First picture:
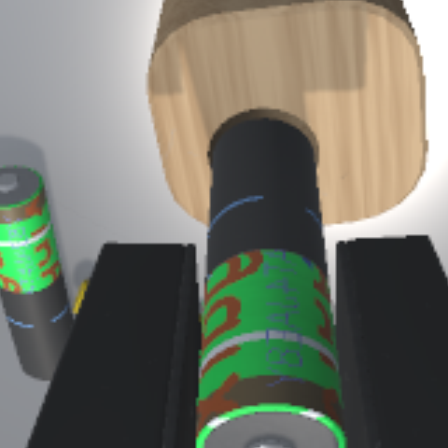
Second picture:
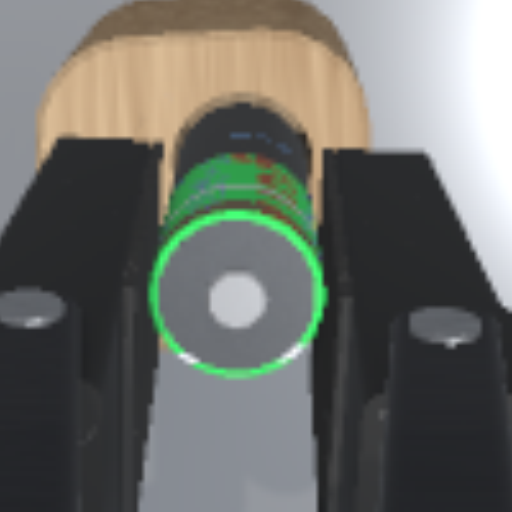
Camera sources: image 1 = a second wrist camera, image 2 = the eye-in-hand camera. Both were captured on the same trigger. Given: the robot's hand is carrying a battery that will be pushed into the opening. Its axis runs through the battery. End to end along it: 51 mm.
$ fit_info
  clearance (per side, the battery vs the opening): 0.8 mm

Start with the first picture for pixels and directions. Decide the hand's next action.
It's lined up and straight, so guide it straight in.
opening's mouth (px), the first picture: (263, 155)
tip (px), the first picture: (263, 159)
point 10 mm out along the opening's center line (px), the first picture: (264, 198)
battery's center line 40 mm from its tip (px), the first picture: (269, 376)
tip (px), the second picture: (242, 165)
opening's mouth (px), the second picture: (242, 161)
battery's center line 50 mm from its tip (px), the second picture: (236, 296)
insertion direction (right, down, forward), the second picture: [-0.03, -0.15, 0.99]
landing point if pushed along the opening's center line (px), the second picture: (242, 163)
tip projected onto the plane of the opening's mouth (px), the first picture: (263, 154)

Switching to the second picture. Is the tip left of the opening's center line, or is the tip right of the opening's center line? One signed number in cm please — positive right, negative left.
0.00
